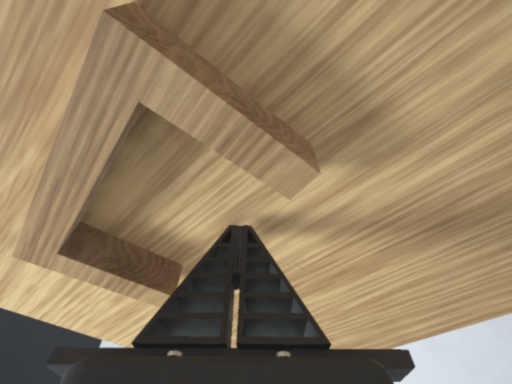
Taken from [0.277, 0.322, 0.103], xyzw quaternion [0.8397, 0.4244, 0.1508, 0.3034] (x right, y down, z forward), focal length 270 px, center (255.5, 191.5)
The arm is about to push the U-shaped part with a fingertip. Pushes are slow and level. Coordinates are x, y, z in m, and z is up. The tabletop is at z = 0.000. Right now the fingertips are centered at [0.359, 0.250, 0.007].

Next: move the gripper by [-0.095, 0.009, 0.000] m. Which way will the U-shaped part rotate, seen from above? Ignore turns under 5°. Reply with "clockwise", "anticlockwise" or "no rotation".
anticlockwise

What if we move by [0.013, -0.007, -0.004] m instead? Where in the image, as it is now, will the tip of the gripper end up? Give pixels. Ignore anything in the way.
[244, 245]
